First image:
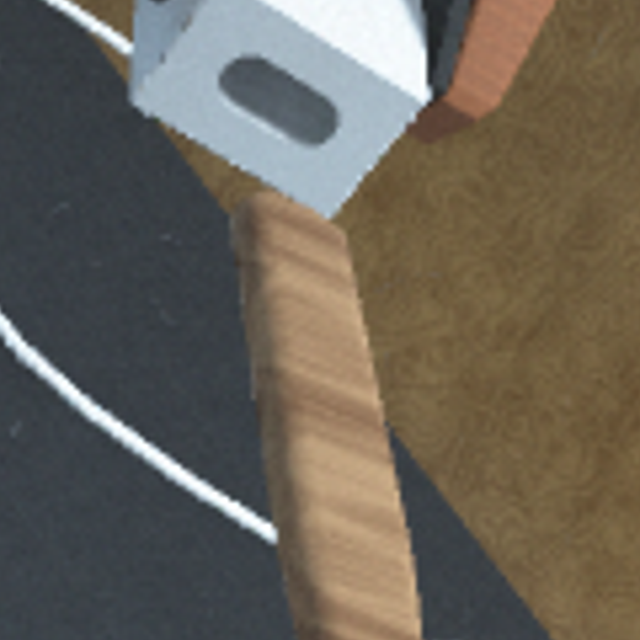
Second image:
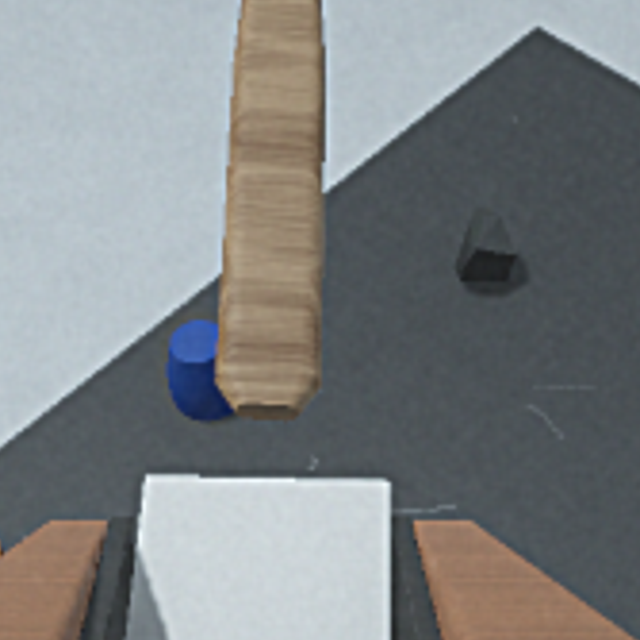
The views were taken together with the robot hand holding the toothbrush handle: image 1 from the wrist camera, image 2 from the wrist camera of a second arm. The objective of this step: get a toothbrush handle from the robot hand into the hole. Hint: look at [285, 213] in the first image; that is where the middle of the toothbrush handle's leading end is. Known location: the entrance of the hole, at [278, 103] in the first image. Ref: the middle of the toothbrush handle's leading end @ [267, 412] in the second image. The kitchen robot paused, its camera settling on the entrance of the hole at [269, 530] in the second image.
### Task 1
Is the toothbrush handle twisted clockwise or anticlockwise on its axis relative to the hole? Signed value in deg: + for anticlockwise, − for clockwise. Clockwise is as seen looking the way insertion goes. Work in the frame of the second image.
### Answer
6

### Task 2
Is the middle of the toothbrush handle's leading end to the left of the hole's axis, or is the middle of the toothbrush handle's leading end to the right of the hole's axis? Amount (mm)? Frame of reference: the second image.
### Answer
left, 1 mm

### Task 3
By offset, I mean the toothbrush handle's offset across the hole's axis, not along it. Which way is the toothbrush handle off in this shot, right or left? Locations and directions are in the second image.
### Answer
It's off to the left.

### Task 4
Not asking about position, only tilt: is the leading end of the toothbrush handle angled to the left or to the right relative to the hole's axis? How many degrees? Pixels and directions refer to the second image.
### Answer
right, 2°

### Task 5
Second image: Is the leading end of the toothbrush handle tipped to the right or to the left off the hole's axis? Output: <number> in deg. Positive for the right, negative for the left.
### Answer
2

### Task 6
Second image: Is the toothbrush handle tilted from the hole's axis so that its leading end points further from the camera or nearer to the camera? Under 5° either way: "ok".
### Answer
further

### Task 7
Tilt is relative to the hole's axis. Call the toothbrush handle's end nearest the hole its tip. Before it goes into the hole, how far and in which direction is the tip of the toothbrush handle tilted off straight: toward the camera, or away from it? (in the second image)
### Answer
8° away from the camera

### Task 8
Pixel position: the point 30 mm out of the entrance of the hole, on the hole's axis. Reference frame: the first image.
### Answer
[278, 285]

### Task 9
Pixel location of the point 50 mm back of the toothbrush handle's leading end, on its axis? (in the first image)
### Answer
[339, 524]

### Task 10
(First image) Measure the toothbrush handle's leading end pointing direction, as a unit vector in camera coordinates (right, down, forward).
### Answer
[-0.15, -0.71, 0.69]

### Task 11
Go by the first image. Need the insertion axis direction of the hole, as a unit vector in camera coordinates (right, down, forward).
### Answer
[-0.05, -0.78, 0.62]

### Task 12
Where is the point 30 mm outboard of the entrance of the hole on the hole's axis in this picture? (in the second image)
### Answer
[282, 327]

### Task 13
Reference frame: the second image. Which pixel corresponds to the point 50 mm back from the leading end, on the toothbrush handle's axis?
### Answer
[278, 85]

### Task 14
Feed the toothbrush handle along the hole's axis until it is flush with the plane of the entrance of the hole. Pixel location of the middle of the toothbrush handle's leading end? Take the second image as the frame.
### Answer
[259, 532]

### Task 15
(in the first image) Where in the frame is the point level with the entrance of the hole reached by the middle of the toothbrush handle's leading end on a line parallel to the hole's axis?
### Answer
[285, 112]
